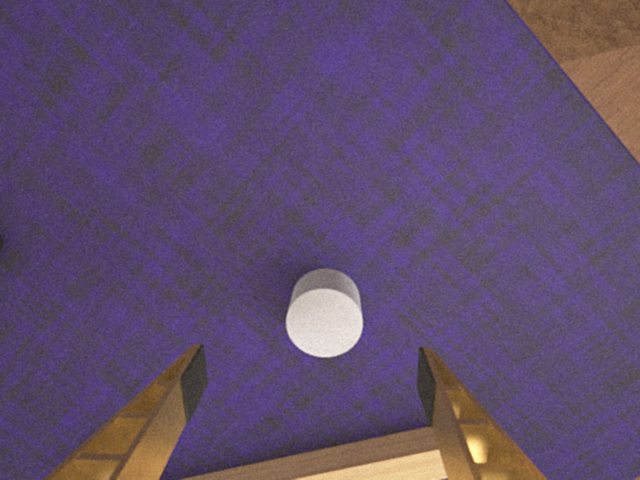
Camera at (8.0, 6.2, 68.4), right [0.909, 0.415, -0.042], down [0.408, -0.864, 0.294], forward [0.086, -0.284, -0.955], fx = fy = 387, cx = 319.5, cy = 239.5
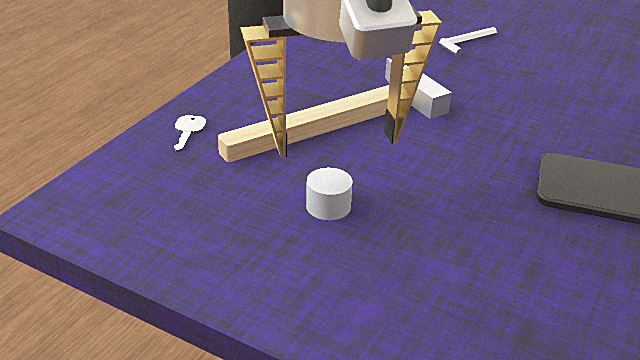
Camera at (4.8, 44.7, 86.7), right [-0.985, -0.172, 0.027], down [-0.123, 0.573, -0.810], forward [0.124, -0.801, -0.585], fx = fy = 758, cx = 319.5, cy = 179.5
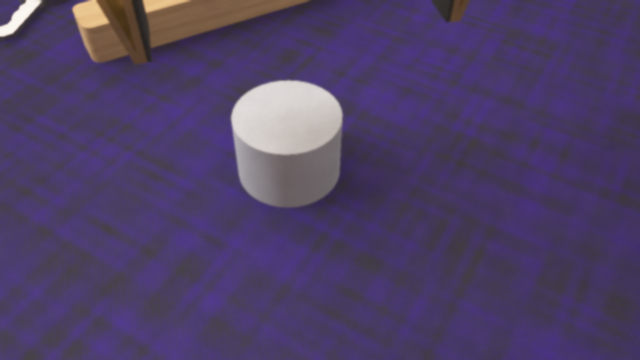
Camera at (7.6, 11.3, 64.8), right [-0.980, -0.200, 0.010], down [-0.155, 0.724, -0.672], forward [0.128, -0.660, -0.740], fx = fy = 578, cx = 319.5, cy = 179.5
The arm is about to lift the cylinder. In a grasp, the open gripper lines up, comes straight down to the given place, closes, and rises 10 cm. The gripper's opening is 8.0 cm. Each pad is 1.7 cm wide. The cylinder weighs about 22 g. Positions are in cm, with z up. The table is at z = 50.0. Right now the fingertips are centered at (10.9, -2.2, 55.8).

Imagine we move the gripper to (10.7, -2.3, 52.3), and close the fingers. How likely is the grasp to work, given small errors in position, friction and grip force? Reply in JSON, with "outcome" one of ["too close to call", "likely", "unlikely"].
{"outcome": "too close to call"}

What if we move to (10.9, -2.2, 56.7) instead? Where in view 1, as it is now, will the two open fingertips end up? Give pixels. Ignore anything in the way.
(198, 378) and (422, 381)
